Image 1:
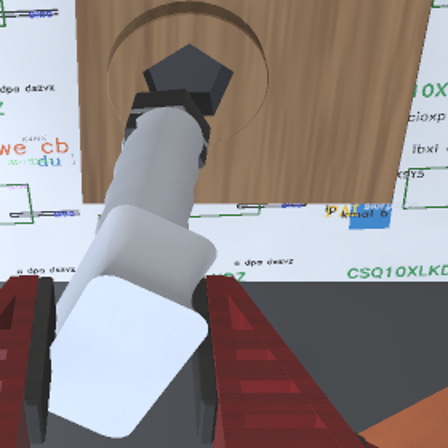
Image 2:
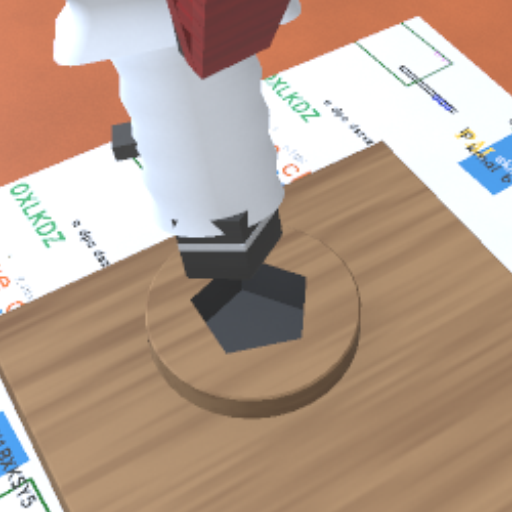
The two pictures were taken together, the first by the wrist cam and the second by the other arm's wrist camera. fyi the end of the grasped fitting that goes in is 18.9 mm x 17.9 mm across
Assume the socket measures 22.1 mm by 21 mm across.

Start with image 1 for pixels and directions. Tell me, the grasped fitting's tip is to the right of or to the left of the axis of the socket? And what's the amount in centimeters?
0.53 cm left

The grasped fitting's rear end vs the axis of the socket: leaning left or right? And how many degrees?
11 deg left

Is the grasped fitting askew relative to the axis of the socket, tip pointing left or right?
right

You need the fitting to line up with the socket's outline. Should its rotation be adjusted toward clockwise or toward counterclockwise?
It should be adjusted toward counterclockwise.

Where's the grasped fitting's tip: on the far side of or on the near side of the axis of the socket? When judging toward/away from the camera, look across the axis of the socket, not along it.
far side

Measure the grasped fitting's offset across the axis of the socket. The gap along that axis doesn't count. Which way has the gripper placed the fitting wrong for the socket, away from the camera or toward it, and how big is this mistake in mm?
Away from the camera, 1.0 mm.

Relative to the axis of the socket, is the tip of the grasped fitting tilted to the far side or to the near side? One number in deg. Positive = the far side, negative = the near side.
-1

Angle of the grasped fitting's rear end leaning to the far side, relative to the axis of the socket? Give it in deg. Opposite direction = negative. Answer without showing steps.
1
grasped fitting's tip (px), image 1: (168,117)
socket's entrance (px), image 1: (187,84)
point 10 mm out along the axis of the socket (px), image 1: (190,108)
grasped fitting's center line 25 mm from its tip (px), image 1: (150,194)
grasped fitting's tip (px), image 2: (229,248)
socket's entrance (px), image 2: (252,303)
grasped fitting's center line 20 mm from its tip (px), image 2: (208,160)
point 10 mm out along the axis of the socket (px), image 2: (251,269)
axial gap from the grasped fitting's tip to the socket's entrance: 1.13 cm
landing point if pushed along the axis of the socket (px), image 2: (231,287)
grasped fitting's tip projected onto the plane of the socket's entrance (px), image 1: (166,89)
